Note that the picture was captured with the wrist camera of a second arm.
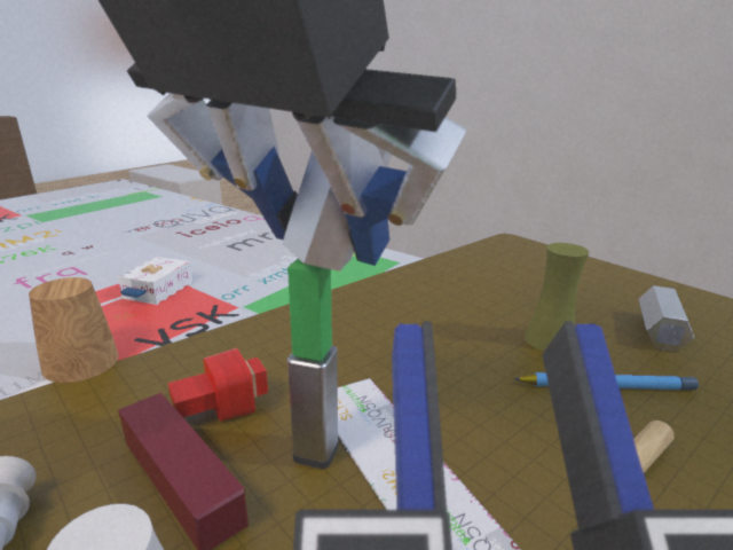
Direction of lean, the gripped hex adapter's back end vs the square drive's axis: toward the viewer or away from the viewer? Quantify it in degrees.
5.3° toward
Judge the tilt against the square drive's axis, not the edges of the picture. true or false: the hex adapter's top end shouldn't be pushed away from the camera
false
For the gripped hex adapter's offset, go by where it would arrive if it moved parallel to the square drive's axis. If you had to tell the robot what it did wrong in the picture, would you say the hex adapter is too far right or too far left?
I'd say it's too far right.
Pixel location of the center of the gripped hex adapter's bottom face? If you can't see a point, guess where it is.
(317, 252)
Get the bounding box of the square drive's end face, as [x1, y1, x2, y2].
[290, 253, 327, 267]
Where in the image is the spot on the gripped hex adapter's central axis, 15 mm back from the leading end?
(330, 215)
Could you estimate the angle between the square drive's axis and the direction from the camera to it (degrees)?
68.6
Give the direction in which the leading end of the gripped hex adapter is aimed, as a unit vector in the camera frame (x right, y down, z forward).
[-0.35, 0.83, 0.44]
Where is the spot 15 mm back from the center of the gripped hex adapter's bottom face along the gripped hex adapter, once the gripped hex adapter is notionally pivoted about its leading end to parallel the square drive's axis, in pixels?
(316, 212)
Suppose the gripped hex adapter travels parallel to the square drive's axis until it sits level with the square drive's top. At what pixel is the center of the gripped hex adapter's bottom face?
(317, 263)
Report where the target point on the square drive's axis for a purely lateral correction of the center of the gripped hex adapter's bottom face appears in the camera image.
(309, 249)
